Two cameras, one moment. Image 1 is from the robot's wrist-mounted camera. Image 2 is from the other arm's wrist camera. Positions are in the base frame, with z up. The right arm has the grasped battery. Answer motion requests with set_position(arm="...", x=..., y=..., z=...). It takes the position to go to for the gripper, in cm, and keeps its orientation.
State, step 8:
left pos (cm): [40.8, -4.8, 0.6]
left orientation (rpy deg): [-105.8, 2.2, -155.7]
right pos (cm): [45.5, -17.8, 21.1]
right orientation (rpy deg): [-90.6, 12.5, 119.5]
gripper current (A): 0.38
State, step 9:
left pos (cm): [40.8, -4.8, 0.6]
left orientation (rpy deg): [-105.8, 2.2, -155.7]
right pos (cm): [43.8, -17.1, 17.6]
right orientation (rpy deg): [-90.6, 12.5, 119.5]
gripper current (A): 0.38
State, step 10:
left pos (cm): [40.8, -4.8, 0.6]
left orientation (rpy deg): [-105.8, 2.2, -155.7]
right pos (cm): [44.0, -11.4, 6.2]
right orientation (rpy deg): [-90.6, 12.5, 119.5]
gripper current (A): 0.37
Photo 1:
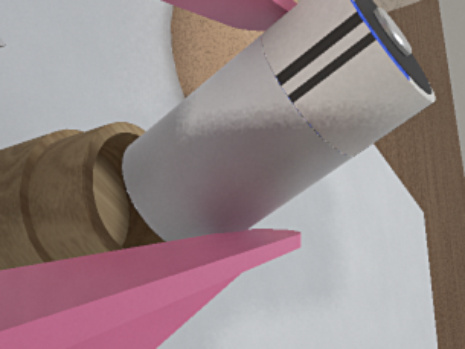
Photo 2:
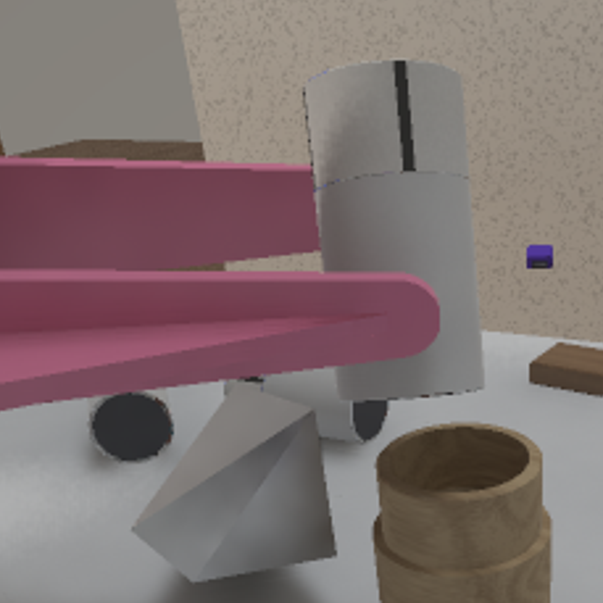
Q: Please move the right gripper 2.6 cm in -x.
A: set_position(arm="right", x=41.4, y=-11.4, z=6.2)
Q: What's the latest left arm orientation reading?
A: [-105.8, 2.2, -155.7]
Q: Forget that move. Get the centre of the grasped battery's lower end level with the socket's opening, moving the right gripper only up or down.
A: set_position(arm="right", x=44.0, y=-11.4, z=4.7)
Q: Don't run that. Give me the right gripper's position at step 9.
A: [43.8, -17.1, 17.6]
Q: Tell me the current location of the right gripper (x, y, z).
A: [44.0, -11.4, 6.2]
